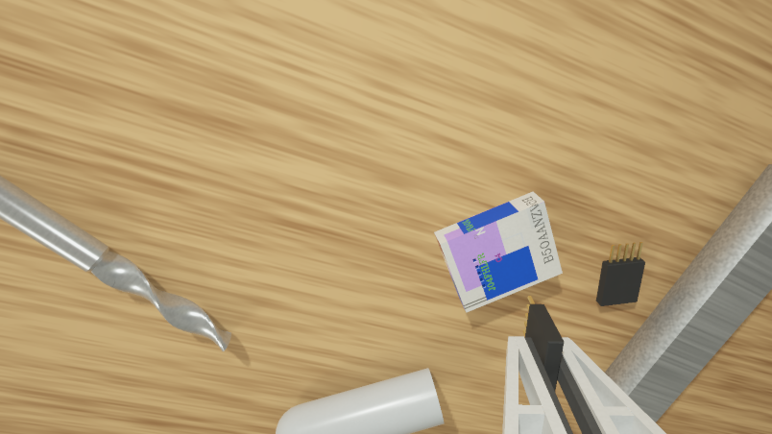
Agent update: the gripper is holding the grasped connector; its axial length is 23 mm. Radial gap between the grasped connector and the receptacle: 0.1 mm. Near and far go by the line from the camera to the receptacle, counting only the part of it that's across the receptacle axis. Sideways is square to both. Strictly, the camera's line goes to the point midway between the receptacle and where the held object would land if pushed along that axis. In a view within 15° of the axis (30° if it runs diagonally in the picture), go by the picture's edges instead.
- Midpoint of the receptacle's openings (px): (479, 273)
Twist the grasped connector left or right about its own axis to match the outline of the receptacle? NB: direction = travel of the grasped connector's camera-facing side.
Left
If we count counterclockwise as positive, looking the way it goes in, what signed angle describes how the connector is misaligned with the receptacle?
-22.4°
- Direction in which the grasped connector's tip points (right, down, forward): [-0.01, -0.38, 0.92]
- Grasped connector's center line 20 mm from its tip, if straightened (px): (560, 363)
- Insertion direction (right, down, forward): [-0.16, -0.43, 0.89]
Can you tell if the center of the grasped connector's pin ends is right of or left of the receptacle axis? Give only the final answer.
Right
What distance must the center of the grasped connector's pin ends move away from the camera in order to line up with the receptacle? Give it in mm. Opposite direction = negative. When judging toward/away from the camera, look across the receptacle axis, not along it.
0.1
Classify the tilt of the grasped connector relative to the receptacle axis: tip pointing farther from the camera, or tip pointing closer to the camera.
Farther
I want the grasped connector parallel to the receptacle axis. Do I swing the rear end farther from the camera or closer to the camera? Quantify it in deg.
Farther, 7.7°
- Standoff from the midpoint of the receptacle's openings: 27.1 mm
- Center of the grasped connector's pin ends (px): (526, 314)
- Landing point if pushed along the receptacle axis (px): (493, 264)
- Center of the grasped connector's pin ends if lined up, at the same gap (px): (510, 324)
